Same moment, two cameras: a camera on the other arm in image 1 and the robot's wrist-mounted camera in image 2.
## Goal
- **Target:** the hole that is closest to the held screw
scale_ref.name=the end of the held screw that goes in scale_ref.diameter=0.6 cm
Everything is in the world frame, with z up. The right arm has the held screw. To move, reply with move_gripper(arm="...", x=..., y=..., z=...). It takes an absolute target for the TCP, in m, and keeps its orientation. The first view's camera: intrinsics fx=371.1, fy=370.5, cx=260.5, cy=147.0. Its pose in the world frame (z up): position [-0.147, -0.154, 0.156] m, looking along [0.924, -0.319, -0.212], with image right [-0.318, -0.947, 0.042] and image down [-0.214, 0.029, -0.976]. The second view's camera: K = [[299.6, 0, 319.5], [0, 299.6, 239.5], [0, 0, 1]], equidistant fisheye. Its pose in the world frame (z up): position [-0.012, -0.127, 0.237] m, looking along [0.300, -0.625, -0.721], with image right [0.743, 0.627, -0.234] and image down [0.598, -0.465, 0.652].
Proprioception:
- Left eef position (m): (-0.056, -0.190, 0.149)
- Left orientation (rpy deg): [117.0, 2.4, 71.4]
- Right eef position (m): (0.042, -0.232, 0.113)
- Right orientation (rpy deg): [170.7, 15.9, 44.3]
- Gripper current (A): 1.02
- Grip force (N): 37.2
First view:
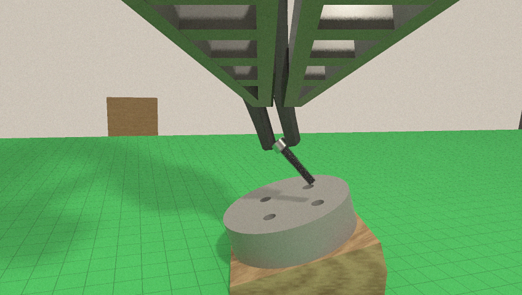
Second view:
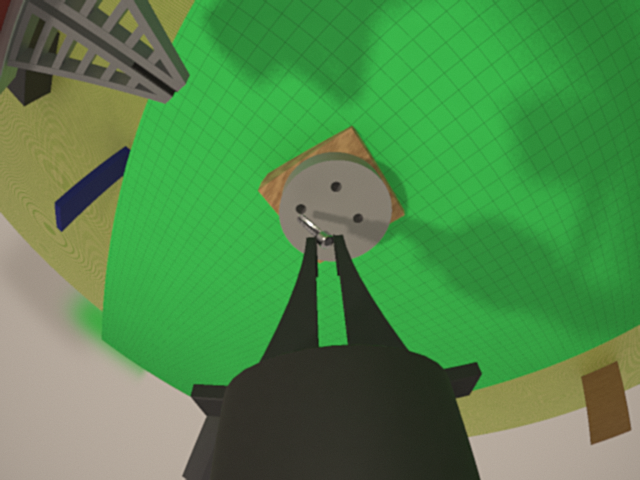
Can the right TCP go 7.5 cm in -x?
move_gripper(arm="right", x=-0.033, y=-0.232, z=0.113)
